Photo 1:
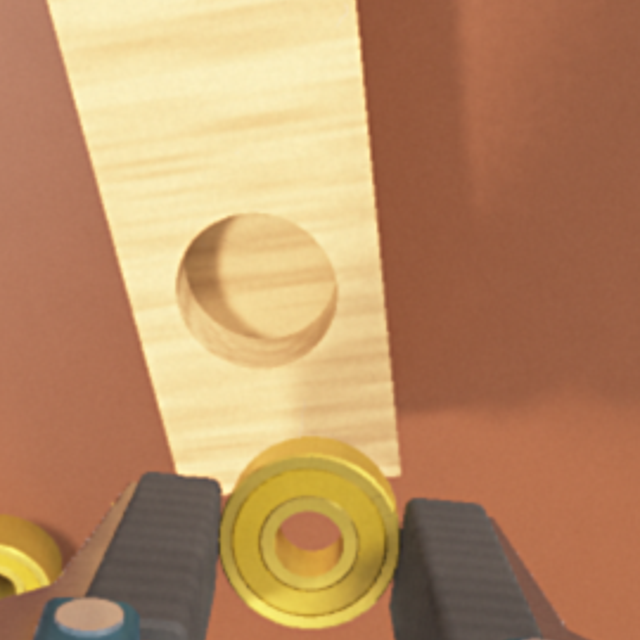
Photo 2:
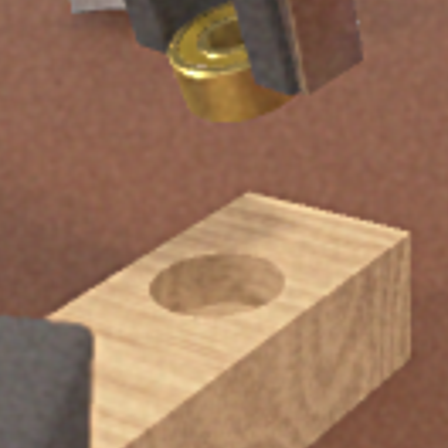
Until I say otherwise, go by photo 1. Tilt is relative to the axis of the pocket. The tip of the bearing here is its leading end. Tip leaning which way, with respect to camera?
Away from the camera.
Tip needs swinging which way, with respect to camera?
Toward the camera.
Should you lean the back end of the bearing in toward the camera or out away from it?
away
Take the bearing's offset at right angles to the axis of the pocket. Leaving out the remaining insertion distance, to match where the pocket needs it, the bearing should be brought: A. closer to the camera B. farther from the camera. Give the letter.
A
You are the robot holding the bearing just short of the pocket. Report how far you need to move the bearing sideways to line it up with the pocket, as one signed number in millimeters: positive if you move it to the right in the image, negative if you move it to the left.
-8.8 mm
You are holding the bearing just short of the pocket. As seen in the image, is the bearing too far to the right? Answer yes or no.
Yes
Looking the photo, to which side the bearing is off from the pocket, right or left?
Right
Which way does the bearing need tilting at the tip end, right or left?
Left
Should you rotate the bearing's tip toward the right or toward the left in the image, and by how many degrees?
Toward the left, 3.0°
